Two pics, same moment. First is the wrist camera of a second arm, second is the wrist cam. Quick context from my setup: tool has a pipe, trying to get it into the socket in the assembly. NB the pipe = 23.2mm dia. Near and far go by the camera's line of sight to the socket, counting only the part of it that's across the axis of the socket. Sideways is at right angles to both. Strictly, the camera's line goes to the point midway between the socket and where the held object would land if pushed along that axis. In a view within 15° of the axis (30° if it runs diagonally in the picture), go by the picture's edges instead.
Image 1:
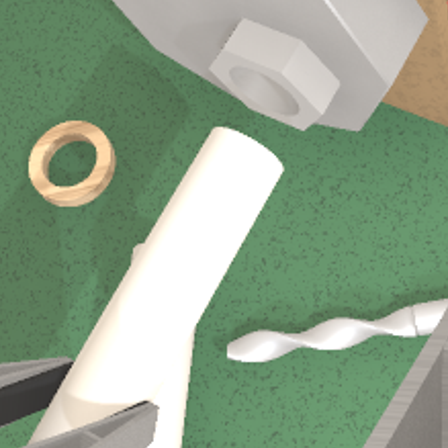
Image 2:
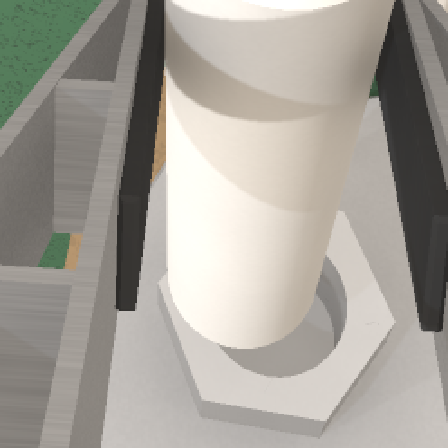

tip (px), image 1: (247, 151)
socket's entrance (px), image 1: (264, 91)
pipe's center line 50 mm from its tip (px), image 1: (160, 300)
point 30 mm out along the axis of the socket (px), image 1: (213, 175)
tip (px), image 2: (242, 270)
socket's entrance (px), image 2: (275, 302)
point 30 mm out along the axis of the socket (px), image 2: (288, 242)
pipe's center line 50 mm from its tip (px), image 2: (258, 146)
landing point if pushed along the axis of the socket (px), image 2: (236, 308)
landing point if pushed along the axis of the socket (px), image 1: (280, 95)
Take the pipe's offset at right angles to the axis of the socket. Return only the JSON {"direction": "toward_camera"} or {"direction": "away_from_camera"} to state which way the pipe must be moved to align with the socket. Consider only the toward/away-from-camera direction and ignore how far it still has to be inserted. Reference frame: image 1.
{"direction": "away_from_camera"}
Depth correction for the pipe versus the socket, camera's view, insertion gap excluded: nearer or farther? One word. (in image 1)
farther
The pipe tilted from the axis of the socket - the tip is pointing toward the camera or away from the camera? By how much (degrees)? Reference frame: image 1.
0°
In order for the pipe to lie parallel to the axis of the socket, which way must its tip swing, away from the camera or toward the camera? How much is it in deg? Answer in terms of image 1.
0°
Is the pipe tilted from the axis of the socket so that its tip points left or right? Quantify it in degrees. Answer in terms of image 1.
0°
